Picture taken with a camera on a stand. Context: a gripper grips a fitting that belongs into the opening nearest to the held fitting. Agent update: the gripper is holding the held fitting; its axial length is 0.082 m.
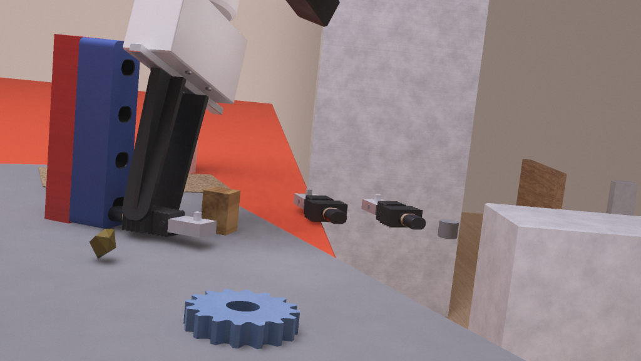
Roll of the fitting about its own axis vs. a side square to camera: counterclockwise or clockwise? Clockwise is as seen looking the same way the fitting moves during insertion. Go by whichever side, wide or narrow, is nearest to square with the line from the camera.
Counterclockwise
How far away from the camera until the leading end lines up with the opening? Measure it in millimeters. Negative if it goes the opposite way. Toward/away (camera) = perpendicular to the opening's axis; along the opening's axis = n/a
5.2
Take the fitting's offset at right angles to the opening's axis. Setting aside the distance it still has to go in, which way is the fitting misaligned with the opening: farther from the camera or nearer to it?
Nearer
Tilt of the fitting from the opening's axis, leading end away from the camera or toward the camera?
Away
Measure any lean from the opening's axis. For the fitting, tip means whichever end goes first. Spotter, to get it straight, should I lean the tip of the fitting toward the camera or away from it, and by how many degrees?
Toward the camera, 6°
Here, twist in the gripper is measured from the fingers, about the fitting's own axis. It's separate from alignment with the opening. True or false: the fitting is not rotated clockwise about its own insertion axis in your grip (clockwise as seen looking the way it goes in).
True
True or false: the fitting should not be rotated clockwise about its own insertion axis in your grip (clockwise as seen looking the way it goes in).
False
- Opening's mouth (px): (119, 205)
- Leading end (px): (114, 213)
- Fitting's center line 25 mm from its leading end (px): (142, 217)
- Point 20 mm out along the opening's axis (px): (142, 209)
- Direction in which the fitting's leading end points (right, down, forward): [-0.90, -0.12, 0.41]
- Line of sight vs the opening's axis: 58°
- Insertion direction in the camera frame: [-0.94, -0.15, 0.32]
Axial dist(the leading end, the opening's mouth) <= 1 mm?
Yes
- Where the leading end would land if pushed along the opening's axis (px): (113, 213)
